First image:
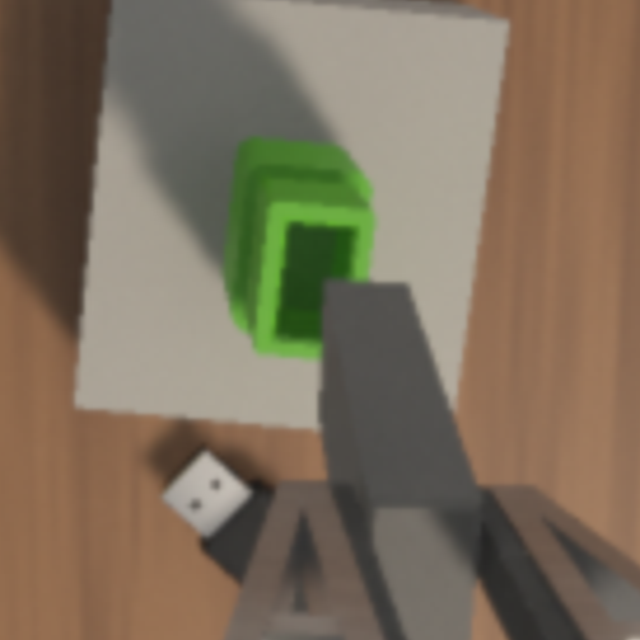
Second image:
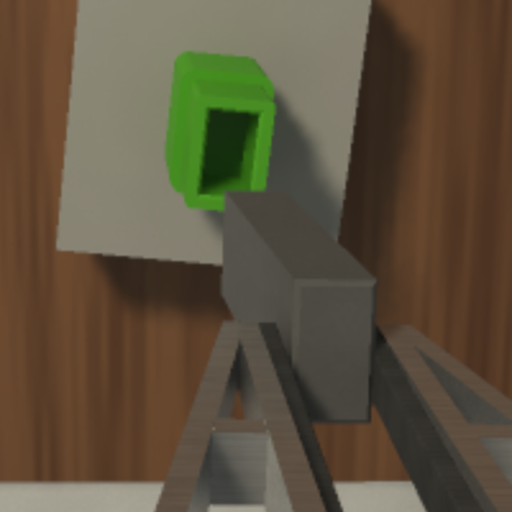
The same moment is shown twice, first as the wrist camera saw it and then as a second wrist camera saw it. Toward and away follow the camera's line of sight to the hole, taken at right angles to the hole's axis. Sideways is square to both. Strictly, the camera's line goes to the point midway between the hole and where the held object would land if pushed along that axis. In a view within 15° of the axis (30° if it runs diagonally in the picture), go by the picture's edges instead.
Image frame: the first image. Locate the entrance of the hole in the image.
(314, 283)

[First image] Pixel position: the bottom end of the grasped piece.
(361, 347)

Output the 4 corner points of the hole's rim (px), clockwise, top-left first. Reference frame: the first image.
(287, 221), (355, 228), (341, 343), (273, 337)

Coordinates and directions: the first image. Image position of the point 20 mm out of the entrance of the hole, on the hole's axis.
(334, 327)

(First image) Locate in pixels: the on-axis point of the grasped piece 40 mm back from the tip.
(405, 532)

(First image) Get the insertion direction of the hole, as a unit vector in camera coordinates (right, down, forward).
[0.01, -0.18, 0.98]

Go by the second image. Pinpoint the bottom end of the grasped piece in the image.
(251, 241)

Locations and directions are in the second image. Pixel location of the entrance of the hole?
(229, 155)

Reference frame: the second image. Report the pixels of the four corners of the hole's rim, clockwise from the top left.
(209, 110), (260, 114), (249, 199), (200, 195)

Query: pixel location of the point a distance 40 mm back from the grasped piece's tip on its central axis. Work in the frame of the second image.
(314, 326)

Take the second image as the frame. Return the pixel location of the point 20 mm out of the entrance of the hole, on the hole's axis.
(242, 185)

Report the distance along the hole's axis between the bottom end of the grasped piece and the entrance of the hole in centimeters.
3.82 cm

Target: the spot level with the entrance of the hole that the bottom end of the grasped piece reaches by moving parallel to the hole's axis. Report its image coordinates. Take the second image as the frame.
(226, 173)

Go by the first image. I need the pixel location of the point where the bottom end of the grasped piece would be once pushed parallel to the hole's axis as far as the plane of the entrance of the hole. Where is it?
(319, 258)

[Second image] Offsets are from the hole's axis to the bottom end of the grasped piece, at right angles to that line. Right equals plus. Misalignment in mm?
-1.8 mm

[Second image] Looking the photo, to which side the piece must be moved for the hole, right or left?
Right

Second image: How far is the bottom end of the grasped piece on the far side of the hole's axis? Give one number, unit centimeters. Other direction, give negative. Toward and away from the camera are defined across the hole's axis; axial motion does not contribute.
0.30

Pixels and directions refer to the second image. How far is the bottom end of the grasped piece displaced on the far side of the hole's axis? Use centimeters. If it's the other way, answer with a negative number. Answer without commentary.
0.30

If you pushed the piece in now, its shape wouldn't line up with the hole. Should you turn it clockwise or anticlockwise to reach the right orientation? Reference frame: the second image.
Turn it clockwise.

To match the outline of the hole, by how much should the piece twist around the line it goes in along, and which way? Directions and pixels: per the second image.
Clockwise, 4°.

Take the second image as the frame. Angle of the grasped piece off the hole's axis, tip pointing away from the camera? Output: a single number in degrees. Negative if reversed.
3

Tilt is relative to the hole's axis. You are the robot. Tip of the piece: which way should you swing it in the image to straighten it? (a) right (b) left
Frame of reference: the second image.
a

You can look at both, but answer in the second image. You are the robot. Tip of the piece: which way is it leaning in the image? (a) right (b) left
b
